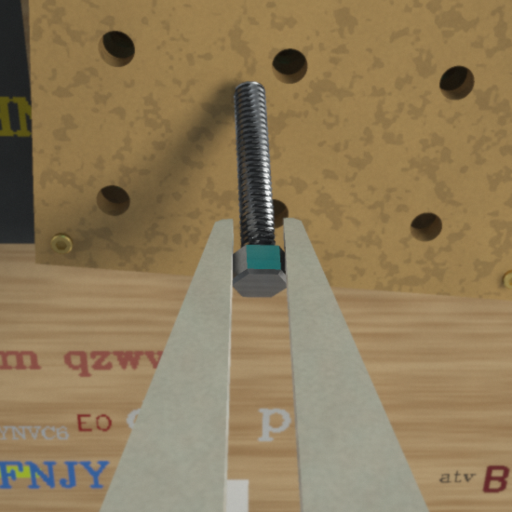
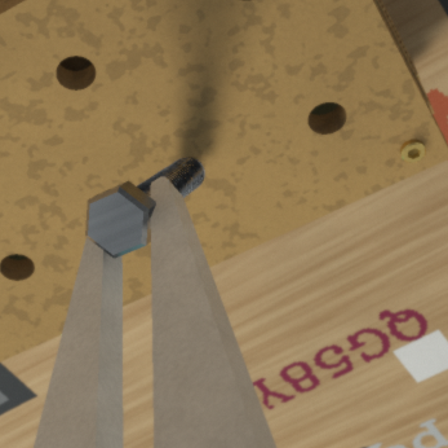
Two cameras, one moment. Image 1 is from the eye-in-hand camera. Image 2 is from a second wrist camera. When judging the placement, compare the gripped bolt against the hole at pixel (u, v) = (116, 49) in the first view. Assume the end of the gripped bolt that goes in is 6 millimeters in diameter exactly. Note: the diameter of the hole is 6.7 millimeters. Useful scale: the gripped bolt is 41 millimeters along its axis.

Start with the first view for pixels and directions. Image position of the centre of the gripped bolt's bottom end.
(249, 90)
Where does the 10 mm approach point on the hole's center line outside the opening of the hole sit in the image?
(109, 64)
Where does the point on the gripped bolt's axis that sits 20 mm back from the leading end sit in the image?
(254, 179)
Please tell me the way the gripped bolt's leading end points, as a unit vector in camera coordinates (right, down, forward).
[-0.06, -0.88, 0.48]
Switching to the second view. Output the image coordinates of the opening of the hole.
(327, 118)
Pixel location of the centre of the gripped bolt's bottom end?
(189, 172)
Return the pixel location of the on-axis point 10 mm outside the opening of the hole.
(337, 152)
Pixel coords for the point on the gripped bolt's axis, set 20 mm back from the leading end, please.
(156, 195)
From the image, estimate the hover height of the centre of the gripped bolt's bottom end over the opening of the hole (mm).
3 mm
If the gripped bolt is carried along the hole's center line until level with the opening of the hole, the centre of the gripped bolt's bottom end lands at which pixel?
(188, 162)
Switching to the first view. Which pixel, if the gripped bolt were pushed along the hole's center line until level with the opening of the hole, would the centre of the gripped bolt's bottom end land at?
(249, 85)
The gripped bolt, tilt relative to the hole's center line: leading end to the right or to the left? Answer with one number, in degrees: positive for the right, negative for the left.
-9
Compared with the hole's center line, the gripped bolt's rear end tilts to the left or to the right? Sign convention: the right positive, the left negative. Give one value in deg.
9
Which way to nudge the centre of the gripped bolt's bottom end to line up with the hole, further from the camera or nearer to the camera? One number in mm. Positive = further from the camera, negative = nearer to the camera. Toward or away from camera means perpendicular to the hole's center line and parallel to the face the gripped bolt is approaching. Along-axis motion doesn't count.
-1
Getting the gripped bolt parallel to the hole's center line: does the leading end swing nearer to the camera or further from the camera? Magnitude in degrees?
further, 31 degrees
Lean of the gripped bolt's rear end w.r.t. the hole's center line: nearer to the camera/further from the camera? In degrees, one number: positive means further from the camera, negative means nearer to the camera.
31
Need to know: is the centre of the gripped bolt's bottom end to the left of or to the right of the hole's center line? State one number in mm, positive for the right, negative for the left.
25
